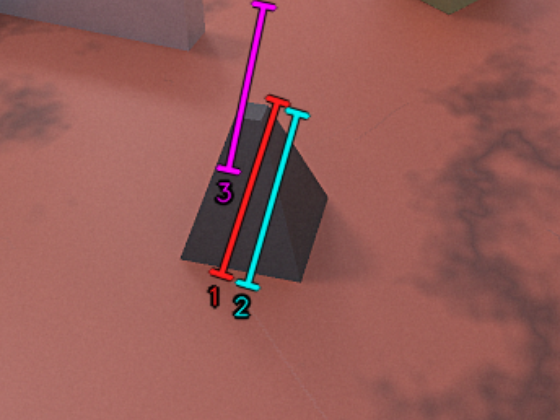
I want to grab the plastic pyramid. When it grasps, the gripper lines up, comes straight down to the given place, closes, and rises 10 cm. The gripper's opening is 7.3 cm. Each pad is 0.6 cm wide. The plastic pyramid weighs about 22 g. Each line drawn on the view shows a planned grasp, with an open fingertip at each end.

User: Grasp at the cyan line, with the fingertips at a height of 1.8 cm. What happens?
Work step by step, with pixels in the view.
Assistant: Open fingertips: [247, 285] and [297, 113]
Way in: clear.
The fingers overlap it by 2.6 cm from their tips.
Width at the pads: 2.4 cm
Once gripped, the pads press on it about 20° from head-on.
Weight: about 22 g
Center of mass: [255, 194], 0.6 cm horizontally from the middle of where it's gripped
The pads can hold that.
Answer: It's held firmly, and lifts cleanly.
